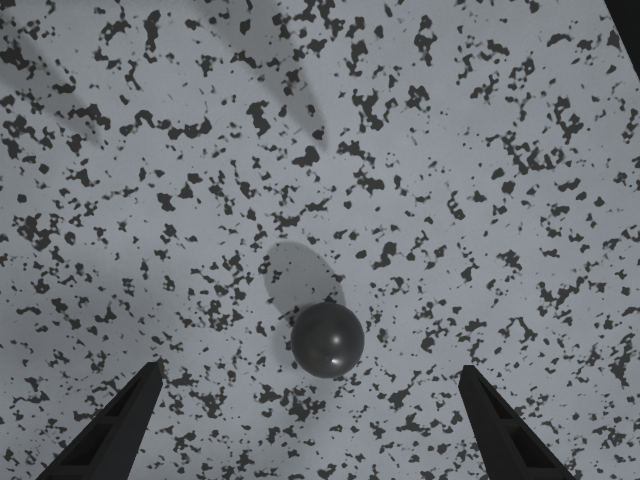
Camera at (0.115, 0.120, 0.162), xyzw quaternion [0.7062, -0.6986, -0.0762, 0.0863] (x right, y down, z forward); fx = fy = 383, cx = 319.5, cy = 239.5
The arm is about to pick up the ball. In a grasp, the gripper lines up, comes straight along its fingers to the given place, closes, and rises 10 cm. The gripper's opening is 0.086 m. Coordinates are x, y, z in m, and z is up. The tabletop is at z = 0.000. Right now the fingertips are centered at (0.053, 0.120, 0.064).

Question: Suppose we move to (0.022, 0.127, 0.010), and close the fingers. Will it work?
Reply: No.

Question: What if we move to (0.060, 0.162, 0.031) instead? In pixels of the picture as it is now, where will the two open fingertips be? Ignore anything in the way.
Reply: (77, 305) and (314, 307)

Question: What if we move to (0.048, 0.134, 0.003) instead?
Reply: (185, 304) and (379, 306)

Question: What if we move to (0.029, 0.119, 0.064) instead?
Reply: (171, 443) and (457, 444)

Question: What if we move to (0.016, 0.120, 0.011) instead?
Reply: (214, 378) and (408, 380)

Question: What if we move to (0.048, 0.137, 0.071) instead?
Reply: (89, 404) and (408, 406)

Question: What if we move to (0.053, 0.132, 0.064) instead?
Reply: (117, 373) and (419, 375)

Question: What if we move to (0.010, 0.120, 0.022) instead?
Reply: (208, 407) and (413, 408)

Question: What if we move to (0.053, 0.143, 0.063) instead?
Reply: (83, 370) and (382, 373)
